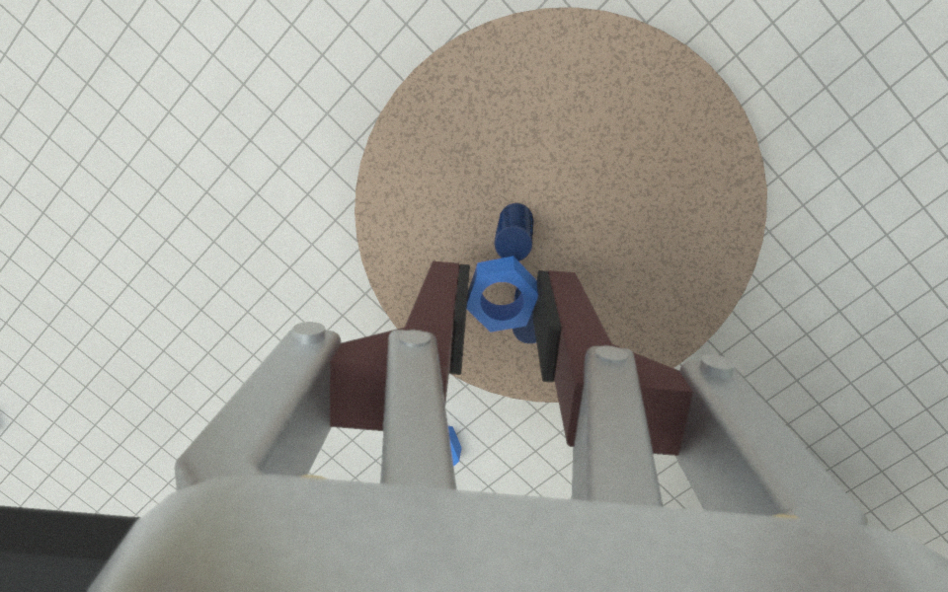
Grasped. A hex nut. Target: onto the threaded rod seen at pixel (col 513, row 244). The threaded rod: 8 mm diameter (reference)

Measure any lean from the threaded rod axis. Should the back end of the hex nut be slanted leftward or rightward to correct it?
It should be slanted leftward.
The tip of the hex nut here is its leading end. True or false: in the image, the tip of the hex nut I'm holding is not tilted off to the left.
False
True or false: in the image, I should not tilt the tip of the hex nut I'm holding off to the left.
True
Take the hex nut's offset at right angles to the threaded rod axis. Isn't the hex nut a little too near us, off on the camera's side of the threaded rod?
No
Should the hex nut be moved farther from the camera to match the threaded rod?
No
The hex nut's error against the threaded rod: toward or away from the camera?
Away
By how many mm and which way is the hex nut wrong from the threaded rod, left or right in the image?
1 mm left
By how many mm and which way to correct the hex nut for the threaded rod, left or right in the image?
1 mm right
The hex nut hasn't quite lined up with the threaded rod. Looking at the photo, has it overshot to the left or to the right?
It has overshot to the left.
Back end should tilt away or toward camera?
toward
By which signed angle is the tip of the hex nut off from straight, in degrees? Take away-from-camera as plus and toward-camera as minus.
-4°
